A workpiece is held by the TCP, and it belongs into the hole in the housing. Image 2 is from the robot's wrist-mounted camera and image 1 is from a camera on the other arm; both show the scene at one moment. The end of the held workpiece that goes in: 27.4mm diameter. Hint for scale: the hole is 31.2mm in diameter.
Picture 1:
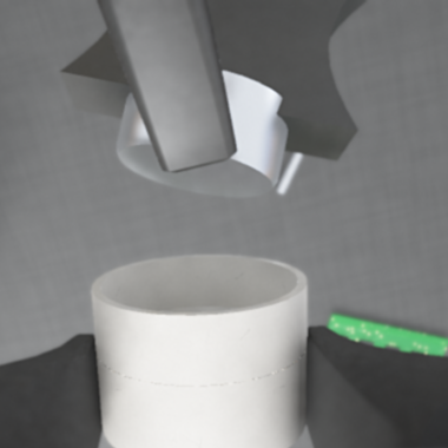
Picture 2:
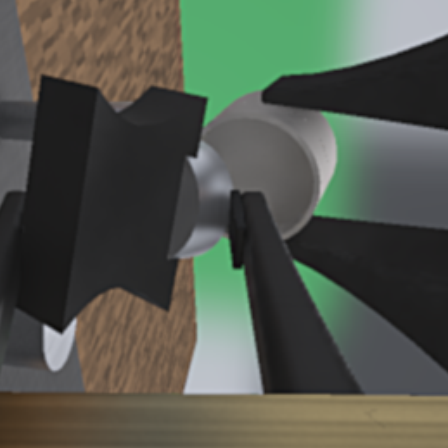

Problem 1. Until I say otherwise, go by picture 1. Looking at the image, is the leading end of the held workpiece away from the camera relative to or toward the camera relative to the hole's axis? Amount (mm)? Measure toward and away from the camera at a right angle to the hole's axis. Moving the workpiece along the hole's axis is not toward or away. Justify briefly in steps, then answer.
Picture 1: leading end at [195, 172], hole at [198, 280]
Picture 2: leading end at [188, 197], hole at [248, 181]
Let g be the gap along the axis, d the offset away from picture 1's camera, and s the offset to the right in picture 1
s ≈ 0.1 mm
In picture 1 it looks 17.9 mm out along the axis: 0.96 g + 0.28 d = 17.9
In picture 2 it looks -8.6 mm across the axis (right is positive): -0.85 d - 0.53 s = -8.6
Solving: g = 15.7 mm, d = 10.1 mm
=> Away, 10.1 mm
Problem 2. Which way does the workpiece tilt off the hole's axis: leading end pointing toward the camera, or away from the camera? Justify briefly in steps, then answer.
If it were straight, the workpiece would be seen about 82° from end-on
It's seen about 105° from end-on
Its back end leans 105 - 82 = 23° away from the camera, so its leading end points toward the camera
=> Toward
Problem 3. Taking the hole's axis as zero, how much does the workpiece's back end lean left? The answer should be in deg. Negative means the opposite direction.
-14
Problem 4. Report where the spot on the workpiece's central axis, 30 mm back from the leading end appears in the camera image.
[230, 5]
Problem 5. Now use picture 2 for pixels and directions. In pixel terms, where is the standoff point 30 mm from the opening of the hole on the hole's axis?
[211, 228]
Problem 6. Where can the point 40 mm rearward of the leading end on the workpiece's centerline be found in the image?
[52, 204]
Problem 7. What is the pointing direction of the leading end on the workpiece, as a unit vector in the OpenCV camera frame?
[0.71, -0.05, 0.70]
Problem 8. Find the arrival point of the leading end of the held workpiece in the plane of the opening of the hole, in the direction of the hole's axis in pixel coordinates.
[208, 175]
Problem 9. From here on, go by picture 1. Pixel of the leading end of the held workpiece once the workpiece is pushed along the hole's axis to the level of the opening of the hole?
[198, 264]
